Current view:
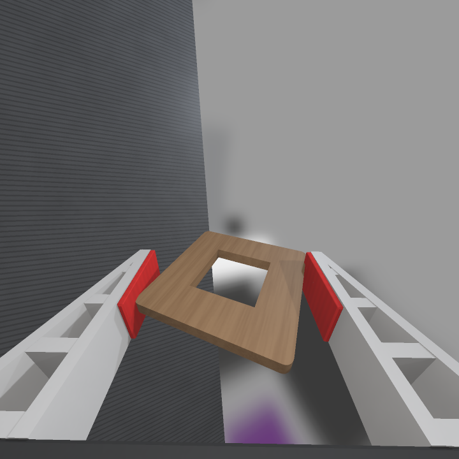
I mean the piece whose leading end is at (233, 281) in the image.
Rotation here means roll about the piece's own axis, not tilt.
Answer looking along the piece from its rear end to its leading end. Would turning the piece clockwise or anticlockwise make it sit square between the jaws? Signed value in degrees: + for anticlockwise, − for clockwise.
21.8
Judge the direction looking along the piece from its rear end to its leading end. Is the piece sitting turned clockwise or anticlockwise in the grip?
clockwise
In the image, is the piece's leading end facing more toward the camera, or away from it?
away
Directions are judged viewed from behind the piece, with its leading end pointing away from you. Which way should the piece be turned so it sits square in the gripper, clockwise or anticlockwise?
anticlockwise
